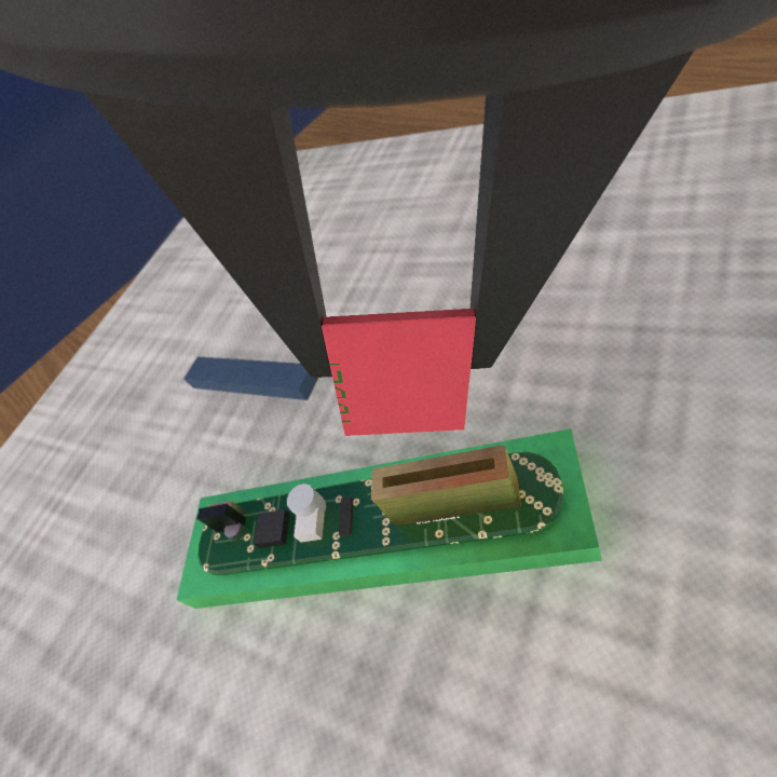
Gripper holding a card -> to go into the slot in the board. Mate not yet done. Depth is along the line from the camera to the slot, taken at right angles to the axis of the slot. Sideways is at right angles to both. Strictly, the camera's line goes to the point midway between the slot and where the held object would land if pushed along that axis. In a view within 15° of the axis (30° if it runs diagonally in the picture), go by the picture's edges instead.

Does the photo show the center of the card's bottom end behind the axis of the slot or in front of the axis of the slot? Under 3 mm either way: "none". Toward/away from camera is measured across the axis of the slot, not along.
behind
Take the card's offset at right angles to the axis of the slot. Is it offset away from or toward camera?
Away
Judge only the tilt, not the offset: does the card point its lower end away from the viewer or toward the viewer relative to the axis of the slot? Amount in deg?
8° away
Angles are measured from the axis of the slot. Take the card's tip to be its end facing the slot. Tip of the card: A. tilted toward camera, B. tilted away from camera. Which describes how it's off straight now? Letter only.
B
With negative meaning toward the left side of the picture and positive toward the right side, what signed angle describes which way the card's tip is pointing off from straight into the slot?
-16°
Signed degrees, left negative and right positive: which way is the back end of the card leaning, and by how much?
+16°
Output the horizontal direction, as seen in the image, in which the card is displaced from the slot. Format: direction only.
left
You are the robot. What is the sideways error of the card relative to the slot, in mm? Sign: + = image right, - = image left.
-1 mm
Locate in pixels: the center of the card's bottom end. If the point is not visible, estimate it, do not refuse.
[404, 429]
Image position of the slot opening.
[436, 473]
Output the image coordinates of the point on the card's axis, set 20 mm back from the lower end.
[400, 365]
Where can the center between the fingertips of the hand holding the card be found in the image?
[400, 365]
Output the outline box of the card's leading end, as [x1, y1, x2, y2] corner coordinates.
[345, 421, 464, 436]
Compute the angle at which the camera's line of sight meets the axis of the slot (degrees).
32
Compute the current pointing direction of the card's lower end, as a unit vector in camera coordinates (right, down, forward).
[0.05, 0.61, 0.79]
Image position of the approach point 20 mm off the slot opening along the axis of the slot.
[405, 423]
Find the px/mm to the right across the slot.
4.7
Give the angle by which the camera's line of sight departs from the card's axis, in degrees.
33
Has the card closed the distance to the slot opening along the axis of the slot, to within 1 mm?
no
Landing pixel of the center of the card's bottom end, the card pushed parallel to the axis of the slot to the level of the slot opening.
[421, 456]
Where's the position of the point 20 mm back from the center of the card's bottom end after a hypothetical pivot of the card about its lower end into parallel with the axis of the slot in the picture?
[365, 370]
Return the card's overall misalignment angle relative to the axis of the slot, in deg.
18
